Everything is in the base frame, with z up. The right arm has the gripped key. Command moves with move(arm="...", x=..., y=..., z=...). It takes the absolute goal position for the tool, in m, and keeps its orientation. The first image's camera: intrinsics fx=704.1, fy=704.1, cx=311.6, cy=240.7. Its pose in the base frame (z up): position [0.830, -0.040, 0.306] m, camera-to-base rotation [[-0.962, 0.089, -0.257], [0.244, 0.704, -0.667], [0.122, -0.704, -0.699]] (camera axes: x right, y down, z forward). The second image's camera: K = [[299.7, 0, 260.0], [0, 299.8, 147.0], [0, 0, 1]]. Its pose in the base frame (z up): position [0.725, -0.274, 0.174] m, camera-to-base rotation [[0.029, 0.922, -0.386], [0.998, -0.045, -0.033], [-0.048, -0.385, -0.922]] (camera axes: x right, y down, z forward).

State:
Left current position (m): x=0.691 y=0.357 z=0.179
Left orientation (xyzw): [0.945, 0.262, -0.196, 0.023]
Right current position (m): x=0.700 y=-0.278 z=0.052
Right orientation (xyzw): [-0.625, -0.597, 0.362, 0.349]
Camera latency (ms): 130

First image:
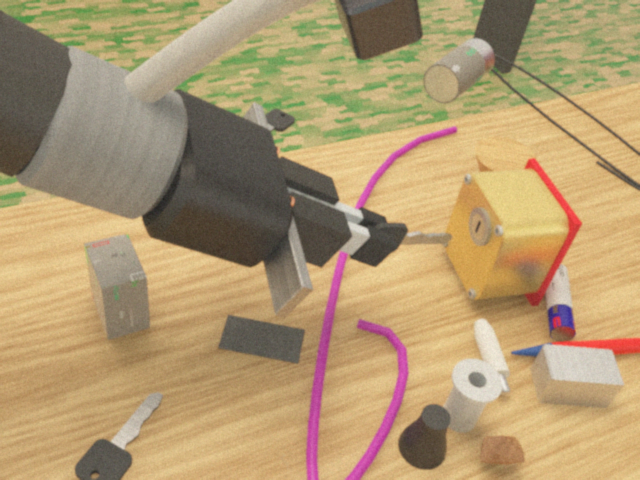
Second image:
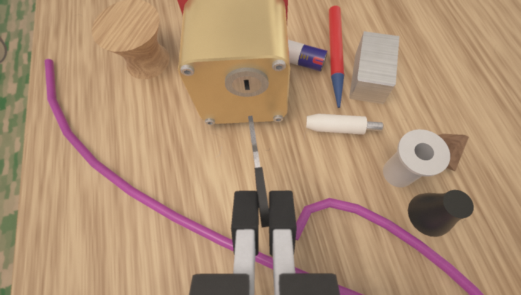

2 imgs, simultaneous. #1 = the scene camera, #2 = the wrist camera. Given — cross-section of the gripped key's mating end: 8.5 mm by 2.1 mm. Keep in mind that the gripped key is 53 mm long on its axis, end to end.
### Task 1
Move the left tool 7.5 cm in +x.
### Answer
move(arm="left", x=0.766, y=0.357, z=0.179)
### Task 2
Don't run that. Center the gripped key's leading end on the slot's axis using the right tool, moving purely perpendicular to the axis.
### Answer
move(arm="right", x=0.700, y=-0.279, z=0.057)
